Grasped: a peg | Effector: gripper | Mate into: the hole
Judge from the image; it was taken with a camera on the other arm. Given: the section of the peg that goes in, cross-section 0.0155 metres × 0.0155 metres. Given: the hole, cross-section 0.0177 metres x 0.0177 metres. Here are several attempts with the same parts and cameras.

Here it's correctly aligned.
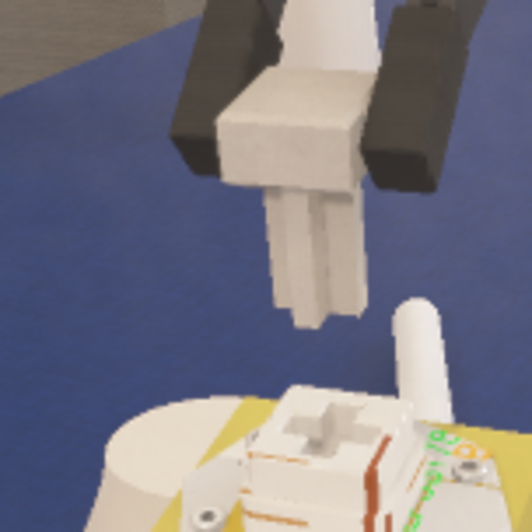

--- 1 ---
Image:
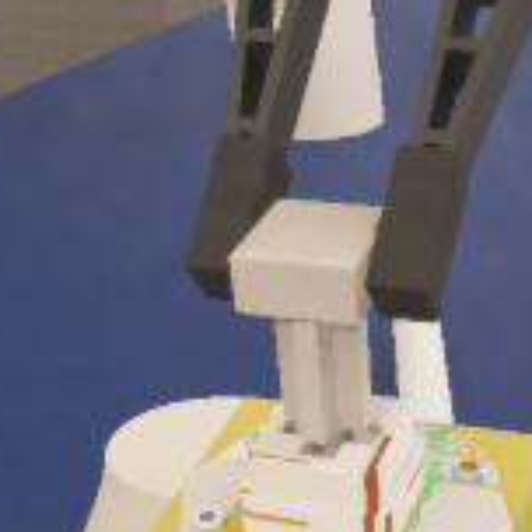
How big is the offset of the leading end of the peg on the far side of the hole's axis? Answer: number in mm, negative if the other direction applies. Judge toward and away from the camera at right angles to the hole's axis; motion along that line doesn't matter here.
-1
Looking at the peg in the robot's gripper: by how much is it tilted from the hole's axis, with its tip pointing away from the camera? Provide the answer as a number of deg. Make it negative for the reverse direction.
0
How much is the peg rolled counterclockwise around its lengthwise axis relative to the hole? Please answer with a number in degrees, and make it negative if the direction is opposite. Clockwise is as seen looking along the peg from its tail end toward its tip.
0
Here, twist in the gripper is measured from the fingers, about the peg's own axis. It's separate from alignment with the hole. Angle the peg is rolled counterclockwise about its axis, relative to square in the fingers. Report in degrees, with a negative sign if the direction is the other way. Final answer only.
0

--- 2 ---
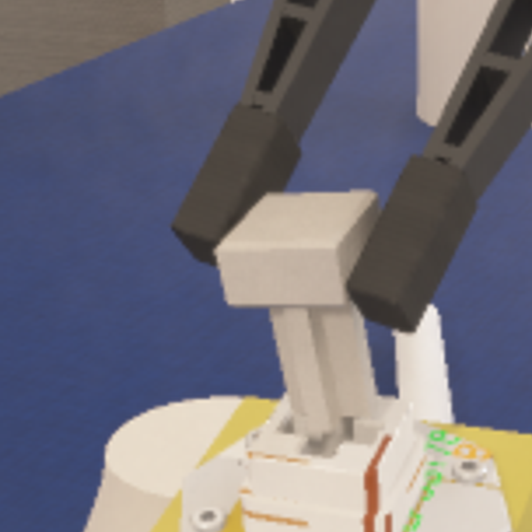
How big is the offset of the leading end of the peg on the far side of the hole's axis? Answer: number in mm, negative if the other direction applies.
1
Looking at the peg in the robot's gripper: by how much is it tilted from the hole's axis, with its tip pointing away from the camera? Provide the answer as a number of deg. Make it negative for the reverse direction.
-4
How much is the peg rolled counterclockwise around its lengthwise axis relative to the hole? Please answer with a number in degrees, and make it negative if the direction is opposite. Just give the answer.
-1
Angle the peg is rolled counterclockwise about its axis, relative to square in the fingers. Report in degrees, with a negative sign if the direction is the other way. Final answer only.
12

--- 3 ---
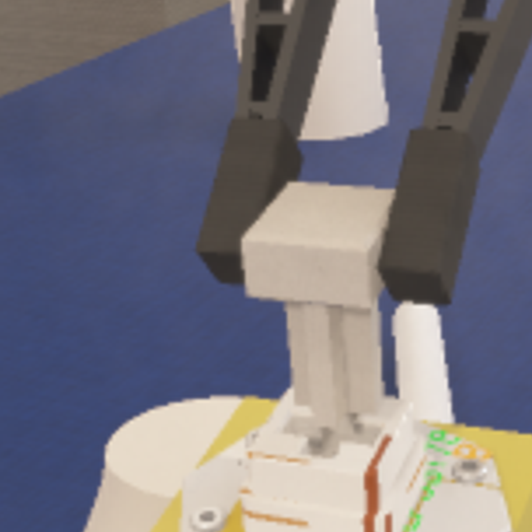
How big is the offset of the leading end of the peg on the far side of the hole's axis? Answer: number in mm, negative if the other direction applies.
0
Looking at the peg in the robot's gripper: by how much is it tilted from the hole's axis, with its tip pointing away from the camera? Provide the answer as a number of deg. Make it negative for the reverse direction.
0
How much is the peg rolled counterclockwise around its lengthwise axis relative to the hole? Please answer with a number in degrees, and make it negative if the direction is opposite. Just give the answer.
0
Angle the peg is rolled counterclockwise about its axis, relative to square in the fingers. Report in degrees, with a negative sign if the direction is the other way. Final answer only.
0
